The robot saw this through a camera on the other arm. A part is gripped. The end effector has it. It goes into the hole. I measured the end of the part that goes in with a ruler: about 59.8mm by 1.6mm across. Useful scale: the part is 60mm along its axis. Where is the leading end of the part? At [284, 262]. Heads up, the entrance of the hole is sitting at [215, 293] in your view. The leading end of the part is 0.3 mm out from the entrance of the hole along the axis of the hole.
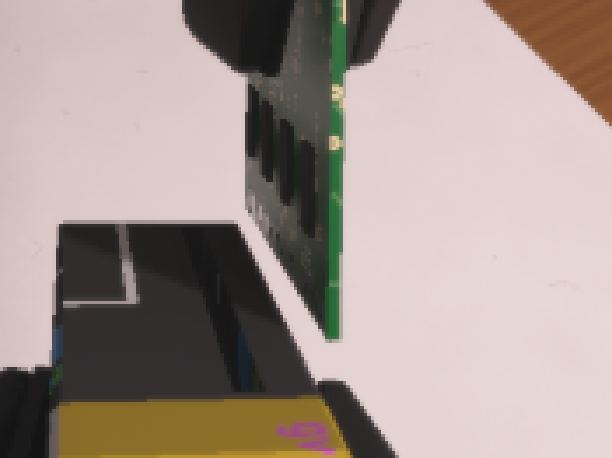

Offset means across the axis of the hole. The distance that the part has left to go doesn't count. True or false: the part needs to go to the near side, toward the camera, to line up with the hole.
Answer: True

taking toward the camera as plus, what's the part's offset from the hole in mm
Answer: -13.7 mm

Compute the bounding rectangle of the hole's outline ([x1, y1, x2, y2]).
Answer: [181, 227, 265, 392]

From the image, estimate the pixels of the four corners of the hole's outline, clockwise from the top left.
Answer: [181, 227], [203, 227], [265, 391], [233, 392]

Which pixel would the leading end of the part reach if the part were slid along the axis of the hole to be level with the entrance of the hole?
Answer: [283, 264]

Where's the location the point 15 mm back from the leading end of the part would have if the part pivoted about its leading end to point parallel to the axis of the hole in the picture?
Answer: [288, 153]
